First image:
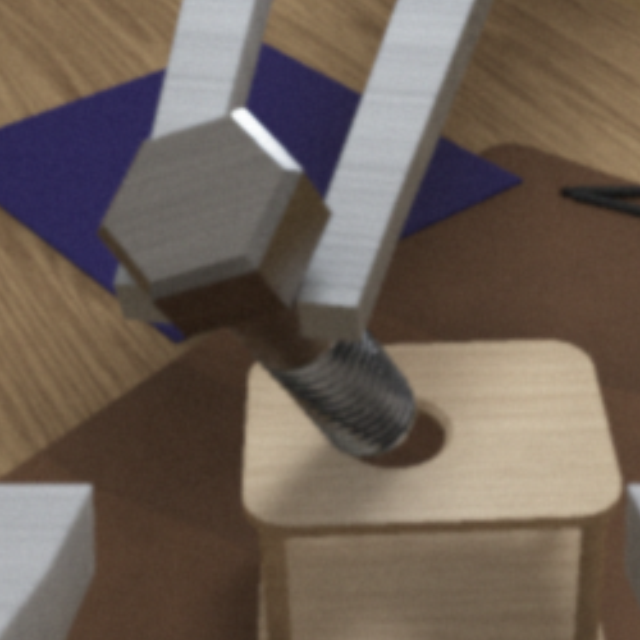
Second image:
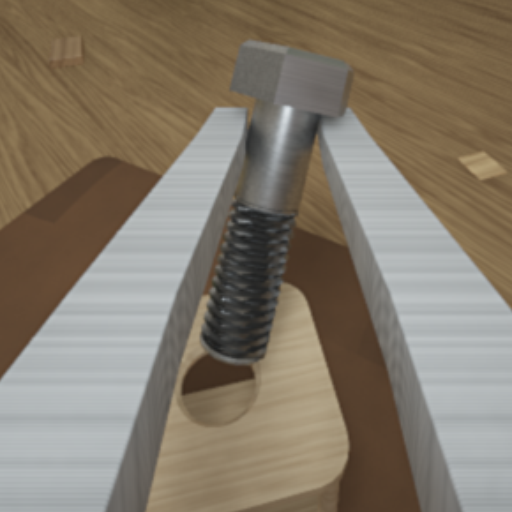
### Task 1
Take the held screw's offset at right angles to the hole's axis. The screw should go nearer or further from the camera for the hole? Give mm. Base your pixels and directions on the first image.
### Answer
Further, 3.9 mm.
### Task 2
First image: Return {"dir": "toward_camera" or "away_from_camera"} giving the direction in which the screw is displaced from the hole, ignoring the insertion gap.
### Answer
{"dir": "toward_camera"}
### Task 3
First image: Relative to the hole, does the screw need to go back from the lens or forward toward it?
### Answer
Back from the lens, 3.9 mm.
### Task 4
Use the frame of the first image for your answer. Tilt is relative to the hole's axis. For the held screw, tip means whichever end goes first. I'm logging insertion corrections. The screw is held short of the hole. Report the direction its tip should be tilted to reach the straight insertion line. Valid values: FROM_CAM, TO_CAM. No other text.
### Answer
TO_CAM
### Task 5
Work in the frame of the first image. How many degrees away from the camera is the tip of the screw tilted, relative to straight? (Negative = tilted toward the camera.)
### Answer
26°
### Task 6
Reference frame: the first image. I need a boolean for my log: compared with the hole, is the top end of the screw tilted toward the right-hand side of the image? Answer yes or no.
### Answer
no
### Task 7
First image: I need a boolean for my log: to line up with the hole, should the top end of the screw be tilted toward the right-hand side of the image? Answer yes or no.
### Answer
yes
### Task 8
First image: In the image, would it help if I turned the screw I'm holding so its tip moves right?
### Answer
No
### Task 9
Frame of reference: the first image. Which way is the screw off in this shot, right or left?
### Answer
It's off to the left.
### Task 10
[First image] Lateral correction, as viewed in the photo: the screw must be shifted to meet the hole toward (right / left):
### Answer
Right
